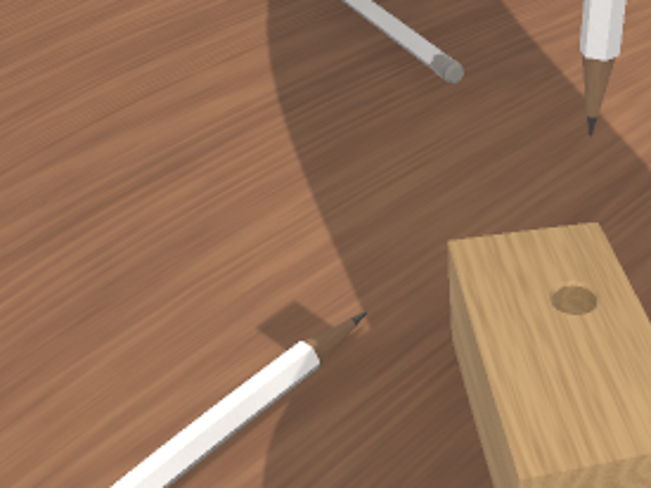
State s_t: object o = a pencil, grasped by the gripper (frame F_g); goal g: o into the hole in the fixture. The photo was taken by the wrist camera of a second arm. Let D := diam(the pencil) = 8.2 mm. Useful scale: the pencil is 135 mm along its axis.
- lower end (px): [590, 134]
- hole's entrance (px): [574, 297]
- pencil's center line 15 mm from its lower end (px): [597, 71]
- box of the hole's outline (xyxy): [552, 283, 597, 312]
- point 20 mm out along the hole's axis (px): [581, 220]
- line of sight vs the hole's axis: 50°
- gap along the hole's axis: 2.69 cm
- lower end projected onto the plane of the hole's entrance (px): [581, 236]
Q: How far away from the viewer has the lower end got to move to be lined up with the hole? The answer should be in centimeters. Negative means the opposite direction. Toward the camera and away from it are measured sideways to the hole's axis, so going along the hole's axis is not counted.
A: -2.18
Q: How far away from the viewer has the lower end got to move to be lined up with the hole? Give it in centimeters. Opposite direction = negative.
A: -2.18
